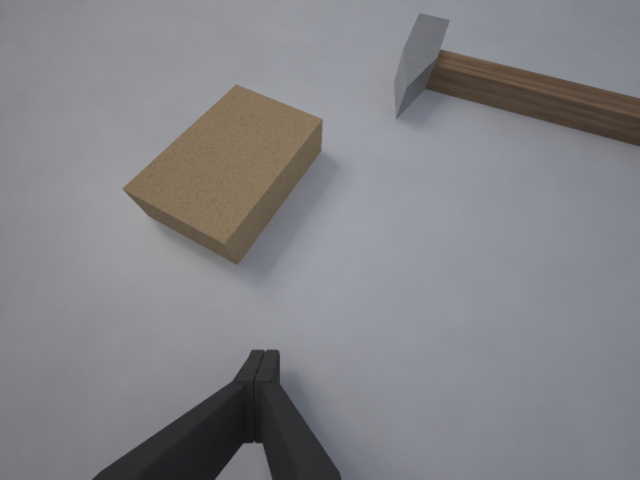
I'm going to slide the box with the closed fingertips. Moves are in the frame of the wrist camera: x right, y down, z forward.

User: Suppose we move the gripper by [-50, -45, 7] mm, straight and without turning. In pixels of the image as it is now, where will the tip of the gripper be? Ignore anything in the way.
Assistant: [152, 264]

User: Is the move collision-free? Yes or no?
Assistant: Yes

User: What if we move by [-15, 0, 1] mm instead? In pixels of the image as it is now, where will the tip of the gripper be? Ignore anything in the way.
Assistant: [230, 374]

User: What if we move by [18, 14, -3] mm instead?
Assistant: [308, 415]
